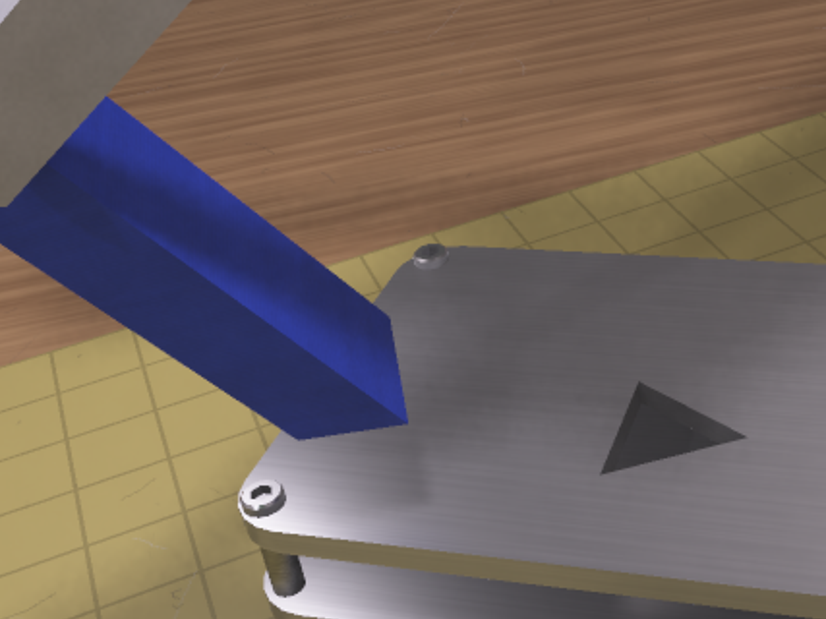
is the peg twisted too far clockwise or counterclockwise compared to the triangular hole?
clockwise

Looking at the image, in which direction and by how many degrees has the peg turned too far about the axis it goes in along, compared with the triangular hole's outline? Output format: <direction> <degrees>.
clockwise 35

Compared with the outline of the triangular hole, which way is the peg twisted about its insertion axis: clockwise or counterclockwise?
It's twisted clockwise.

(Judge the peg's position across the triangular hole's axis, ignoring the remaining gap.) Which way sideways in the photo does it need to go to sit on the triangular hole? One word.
right

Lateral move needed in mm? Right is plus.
41 mm

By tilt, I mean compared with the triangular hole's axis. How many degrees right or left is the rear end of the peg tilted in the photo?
31° left.

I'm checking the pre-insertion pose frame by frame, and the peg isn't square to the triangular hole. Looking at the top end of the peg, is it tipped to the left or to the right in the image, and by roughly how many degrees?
To the left, about 31°

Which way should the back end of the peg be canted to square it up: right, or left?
It should be canted right.

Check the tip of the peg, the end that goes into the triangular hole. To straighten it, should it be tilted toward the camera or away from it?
Toward the camera

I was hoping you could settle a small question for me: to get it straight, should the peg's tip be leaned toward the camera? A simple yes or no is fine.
Yes

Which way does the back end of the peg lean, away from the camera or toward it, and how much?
Toward the camera, 12 degrees.
